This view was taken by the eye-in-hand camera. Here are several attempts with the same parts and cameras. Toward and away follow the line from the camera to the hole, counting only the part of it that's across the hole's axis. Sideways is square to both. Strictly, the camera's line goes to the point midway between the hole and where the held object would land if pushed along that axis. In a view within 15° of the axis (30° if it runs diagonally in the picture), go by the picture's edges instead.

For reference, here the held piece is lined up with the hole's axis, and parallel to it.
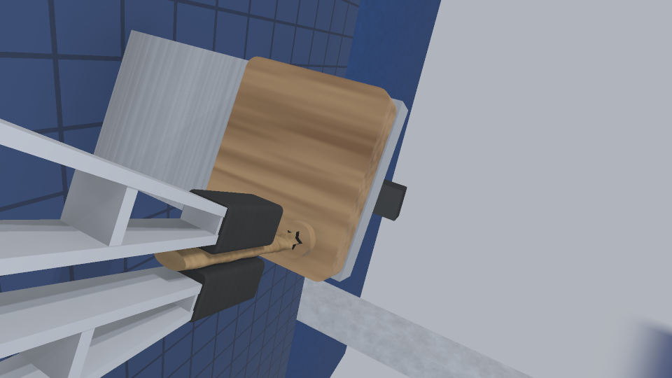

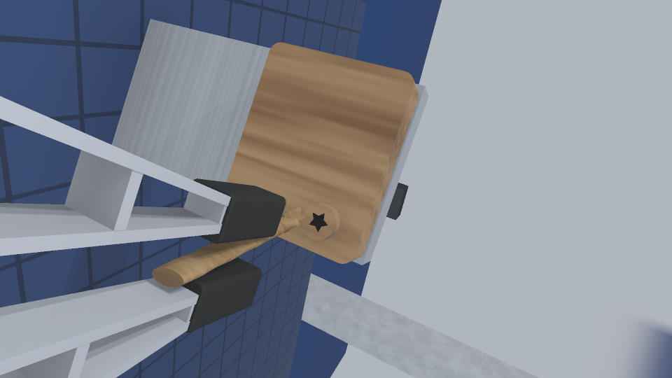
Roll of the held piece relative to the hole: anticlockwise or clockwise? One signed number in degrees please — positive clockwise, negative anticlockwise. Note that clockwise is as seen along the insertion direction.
-14

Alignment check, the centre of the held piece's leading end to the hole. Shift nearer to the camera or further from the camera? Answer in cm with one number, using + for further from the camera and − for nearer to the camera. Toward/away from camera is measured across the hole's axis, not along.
-0.48

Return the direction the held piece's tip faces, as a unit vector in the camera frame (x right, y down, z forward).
[0.39, -0.16, 0.91]

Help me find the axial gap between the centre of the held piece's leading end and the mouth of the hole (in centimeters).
0.62 cm

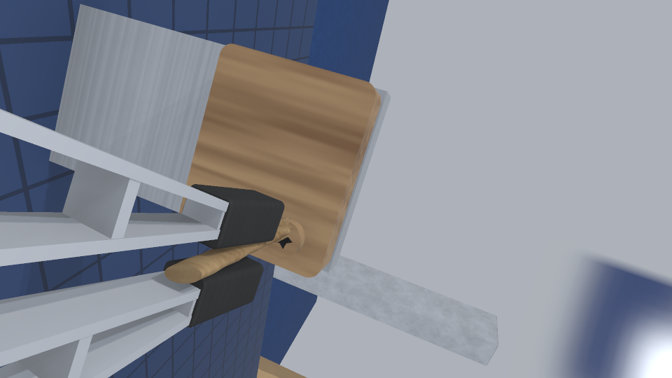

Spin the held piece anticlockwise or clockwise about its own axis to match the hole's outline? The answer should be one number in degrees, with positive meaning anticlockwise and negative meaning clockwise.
-20

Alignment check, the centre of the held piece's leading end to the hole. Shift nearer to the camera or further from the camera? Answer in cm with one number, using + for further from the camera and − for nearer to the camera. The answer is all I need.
0.29

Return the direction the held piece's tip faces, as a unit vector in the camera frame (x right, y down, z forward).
[0.24, -0.07, 0.97]

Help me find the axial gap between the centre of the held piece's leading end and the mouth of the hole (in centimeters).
0.02 cm

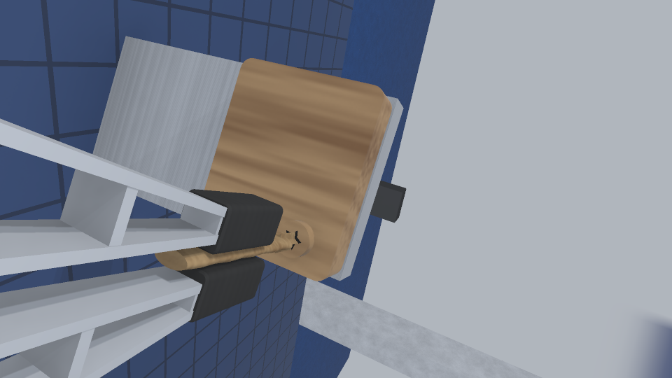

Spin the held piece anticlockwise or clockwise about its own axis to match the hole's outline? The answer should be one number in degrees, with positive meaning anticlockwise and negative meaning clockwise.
0

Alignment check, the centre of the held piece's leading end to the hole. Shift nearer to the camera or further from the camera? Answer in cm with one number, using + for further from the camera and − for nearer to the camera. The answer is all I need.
0.00

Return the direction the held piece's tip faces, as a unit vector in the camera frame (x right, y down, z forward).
[0.32, 0.06, 0.95]

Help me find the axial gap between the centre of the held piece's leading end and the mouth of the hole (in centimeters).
0.15 cm

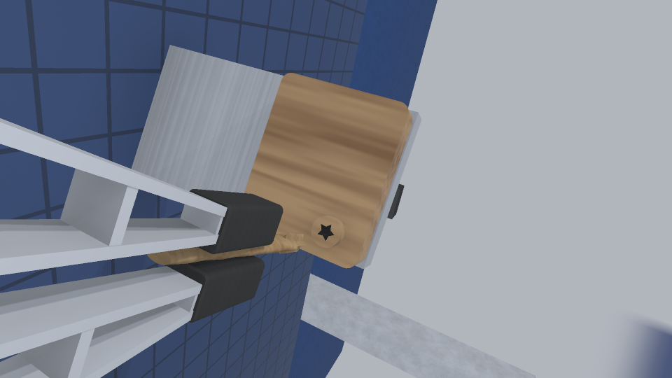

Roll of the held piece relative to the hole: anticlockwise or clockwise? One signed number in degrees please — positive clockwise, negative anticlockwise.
1

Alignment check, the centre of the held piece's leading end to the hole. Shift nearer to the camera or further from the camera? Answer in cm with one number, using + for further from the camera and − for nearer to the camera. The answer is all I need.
-0.07

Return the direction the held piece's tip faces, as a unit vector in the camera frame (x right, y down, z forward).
[0.43, 0.08, 0.90]

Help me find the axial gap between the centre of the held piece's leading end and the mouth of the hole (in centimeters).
2.52 cm

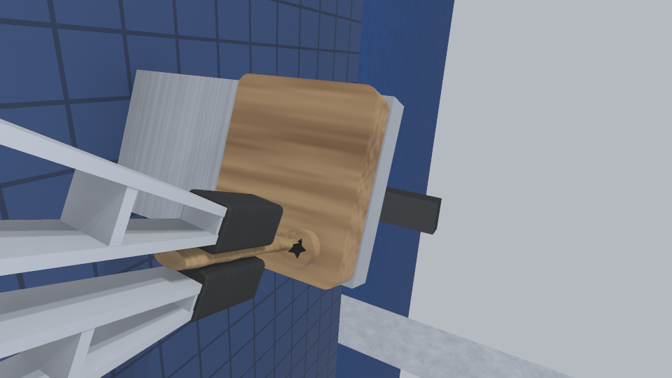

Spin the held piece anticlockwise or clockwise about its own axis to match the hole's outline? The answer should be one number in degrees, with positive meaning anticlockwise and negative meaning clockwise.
5

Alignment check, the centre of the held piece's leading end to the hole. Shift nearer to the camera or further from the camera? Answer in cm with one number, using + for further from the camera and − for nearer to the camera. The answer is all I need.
-0.17

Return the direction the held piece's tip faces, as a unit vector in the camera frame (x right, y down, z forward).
[0.33, 0.06, 0.94]

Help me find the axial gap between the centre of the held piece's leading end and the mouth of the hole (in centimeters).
0.04 cm

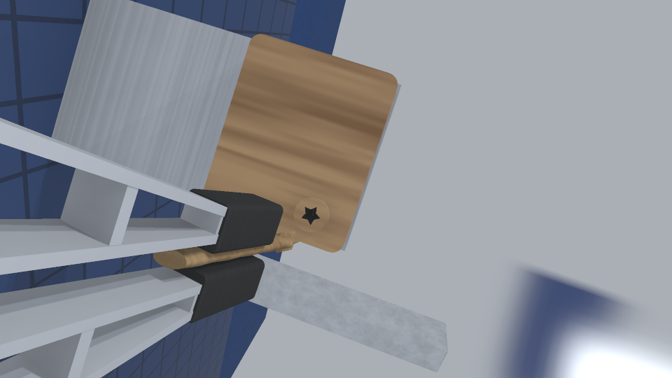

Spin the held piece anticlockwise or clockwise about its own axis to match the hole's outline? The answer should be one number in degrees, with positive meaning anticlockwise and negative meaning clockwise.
-10

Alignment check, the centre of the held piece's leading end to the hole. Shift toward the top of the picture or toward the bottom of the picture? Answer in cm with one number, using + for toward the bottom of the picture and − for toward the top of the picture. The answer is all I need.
-0.71

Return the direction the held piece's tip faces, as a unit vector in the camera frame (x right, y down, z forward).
[0.33, 0.06, 0.94]

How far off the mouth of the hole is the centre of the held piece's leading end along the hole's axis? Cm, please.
Hard to tell when looking along the axis: roughly 0.80 to 2.30 cm. A look from the side would settle it.
